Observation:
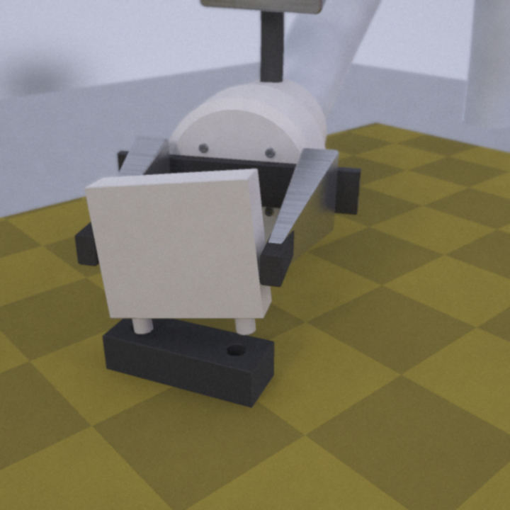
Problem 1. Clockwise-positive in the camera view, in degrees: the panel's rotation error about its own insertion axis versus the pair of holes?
-11°
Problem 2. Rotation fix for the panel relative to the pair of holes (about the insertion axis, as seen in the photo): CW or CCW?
CW
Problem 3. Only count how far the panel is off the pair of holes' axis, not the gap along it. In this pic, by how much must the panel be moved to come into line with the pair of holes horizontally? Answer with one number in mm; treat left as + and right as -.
+2.9 mm
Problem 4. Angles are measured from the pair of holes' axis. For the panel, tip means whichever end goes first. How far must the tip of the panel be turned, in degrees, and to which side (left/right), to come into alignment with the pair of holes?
5 degrees, left
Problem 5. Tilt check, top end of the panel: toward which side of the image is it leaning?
Left
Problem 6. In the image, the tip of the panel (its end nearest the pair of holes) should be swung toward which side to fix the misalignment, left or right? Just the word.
left
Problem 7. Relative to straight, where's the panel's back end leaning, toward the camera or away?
It's leaning away from the camera.
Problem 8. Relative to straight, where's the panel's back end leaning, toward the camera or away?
It's leaning away from the camera.
